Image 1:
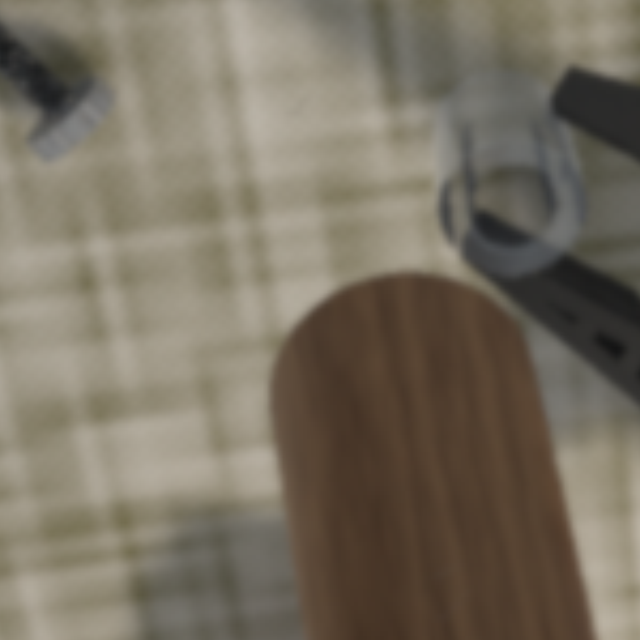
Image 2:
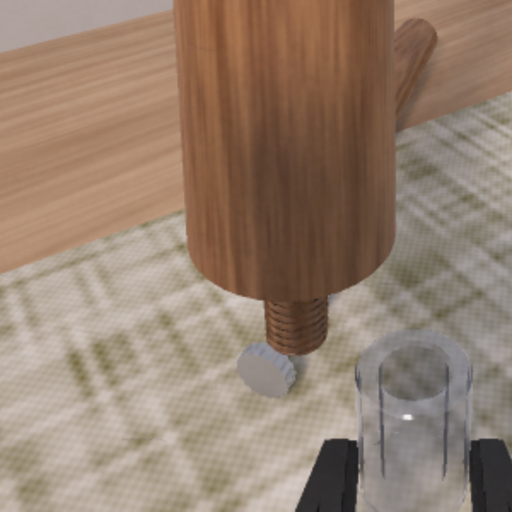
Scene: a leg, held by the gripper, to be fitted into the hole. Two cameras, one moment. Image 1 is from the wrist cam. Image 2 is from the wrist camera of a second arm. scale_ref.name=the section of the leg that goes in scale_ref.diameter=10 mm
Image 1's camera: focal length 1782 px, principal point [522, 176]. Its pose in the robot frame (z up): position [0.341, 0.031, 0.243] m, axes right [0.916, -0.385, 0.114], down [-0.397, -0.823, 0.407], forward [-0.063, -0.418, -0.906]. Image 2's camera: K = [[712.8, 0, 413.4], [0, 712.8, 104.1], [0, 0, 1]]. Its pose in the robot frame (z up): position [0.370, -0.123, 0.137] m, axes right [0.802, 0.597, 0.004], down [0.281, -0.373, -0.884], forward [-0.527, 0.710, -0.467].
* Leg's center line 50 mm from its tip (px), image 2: [287, 46]
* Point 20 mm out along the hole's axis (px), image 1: [524, 283]
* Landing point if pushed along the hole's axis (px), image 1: [387, 306]
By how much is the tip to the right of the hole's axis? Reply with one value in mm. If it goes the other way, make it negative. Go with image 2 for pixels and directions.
-17.7
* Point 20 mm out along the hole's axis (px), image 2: [413, 261]
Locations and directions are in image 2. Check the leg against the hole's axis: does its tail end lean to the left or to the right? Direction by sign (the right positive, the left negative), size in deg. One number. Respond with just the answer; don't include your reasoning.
3
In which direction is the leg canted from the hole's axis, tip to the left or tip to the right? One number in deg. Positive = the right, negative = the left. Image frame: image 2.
-3
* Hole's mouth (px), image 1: [512, 209]
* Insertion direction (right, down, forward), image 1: [-0.07, -0.39, 0.92]
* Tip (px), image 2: [297, 333]
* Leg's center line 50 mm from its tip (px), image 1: [431, 538]
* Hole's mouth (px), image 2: [413, 368]
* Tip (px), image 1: [387, 308]
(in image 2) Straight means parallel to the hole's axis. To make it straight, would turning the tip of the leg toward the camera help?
Yes
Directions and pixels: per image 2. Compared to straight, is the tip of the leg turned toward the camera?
No
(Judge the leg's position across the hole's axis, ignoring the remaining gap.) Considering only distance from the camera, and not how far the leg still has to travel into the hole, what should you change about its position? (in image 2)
Move it closer to the camera
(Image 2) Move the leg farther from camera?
No
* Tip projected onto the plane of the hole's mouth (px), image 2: [297, 336]
